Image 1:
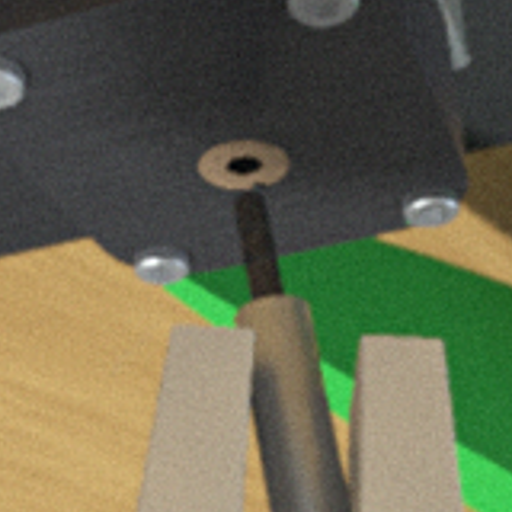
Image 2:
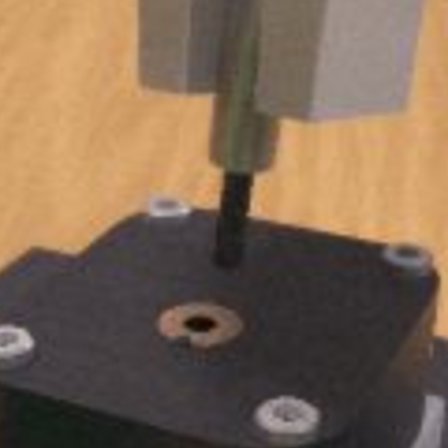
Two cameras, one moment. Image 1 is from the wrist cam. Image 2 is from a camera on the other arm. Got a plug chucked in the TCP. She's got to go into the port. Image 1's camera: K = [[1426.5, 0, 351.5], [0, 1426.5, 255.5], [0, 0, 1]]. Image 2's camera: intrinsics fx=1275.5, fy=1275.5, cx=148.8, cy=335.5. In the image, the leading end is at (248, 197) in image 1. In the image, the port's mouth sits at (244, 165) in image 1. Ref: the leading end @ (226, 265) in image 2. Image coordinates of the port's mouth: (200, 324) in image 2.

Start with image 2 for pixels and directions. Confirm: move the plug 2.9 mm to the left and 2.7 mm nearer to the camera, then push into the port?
Not yet. Tilt the plug's back end 5° to the left and 5° further from the camera, pivoting on its leading end. Then make that move, and push it straight in.
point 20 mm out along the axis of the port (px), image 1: (252, 328)
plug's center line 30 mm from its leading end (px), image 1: (300, 459)
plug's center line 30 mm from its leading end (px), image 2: (260, 20)
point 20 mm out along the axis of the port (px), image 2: (203, 166)
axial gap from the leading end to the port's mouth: 6.5 mm
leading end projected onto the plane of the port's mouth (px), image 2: (224, 313)
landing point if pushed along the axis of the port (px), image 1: (245, 146)
